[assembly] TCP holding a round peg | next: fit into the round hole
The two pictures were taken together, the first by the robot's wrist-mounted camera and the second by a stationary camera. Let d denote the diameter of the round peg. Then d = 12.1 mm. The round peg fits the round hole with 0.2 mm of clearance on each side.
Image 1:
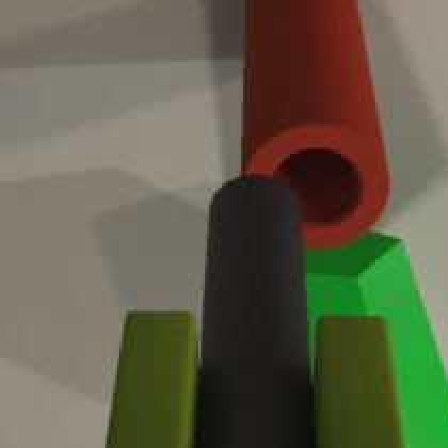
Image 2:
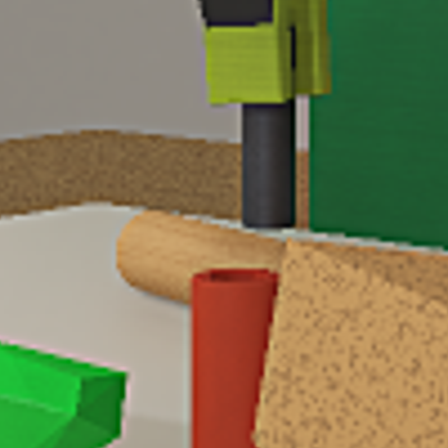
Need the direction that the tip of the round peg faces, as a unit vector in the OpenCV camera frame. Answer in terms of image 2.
[-0.01, 1.00, 0.08]

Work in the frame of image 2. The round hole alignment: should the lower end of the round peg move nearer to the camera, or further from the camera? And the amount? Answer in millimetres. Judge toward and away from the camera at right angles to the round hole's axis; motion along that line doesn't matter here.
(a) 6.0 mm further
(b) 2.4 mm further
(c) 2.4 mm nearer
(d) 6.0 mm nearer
d

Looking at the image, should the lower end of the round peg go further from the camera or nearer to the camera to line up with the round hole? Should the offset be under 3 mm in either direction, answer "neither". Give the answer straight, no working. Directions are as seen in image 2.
Nearer

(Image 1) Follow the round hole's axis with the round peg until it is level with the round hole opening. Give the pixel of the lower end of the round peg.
(255, 168)

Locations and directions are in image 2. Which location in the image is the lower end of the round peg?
(268, 225)

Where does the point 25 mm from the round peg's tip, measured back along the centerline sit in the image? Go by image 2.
(268, 115)

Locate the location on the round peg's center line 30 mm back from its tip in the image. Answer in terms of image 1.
(255, 389)

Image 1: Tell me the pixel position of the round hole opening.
(315, 188)

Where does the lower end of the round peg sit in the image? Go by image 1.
(255, 214)

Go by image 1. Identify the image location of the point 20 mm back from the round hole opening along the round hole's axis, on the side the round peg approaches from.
(322, 284)

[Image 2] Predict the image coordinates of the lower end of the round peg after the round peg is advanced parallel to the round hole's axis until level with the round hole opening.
(267, 271)

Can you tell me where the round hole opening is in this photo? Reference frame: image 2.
(238, 276)

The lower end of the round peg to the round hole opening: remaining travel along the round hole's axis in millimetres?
10.4 mm

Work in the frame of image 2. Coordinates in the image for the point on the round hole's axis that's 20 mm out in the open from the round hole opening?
(238, 187)
